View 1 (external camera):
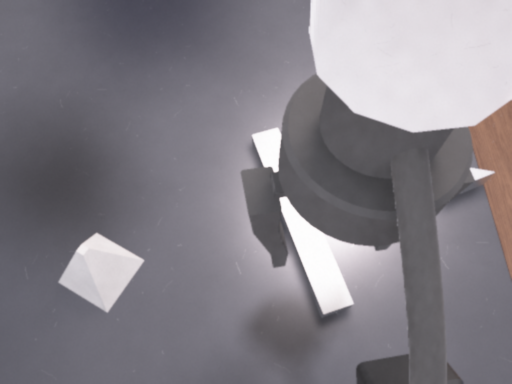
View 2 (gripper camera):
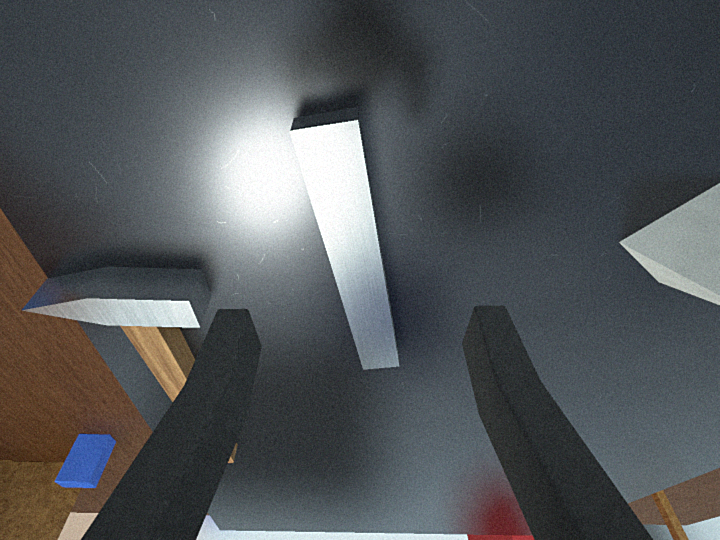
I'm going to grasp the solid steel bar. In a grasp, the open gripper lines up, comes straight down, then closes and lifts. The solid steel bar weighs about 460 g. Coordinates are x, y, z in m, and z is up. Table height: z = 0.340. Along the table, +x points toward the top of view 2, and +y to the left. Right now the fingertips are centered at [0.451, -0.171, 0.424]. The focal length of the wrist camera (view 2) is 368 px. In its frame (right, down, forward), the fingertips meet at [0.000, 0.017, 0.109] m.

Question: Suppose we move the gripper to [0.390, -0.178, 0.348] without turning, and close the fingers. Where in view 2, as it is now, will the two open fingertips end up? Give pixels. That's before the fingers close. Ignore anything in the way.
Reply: [316, 281] and [429, 279]

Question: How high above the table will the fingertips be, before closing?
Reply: 0.008 m

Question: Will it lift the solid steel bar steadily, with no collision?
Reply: Yes
